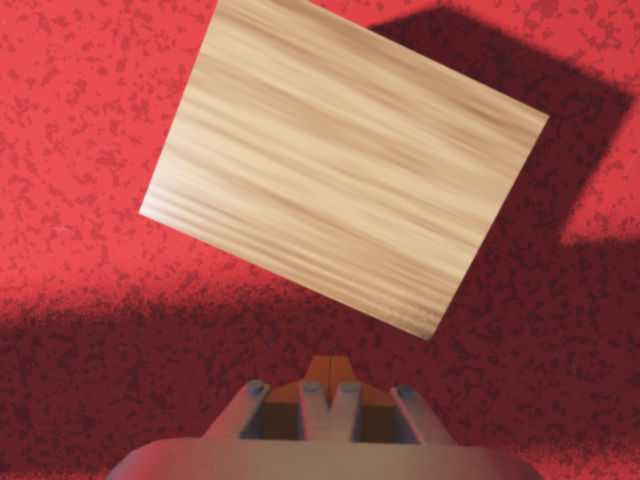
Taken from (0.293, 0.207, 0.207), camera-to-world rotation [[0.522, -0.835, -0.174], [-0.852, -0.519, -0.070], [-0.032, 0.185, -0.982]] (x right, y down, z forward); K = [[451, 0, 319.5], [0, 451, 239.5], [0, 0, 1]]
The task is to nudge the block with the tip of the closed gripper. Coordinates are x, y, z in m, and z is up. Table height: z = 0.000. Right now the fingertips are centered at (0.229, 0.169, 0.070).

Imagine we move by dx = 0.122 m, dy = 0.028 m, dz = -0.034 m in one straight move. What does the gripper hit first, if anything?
The block

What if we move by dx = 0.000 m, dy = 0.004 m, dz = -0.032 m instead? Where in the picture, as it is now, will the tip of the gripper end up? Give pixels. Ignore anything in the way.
(323, 339)

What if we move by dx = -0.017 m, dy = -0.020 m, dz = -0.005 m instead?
(354, 443)

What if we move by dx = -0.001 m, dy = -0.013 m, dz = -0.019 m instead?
(358, 378)

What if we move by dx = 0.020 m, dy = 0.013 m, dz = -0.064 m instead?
(330, 266)

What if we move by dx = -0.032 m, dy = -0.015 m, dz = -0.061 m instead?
(323, 387)

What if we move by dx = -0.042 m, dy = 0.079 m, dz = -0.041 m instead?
(120, 321)

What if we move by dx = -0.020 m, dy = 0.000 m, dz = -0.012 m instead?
(301, 411)

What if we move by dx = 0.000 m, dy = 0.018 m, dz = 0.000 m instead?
(283, 357)
